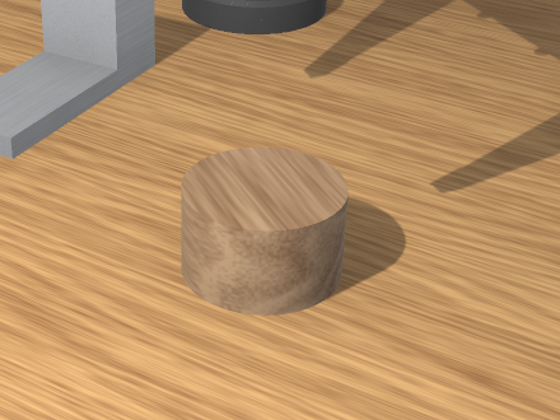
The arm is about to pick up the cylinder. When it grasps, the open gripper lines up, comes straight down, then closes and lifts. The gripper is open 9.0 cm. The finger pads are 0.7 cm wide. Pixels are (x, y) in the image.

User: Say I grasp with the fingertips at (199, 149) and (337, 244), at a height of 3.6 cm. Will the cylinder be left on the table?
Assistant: No
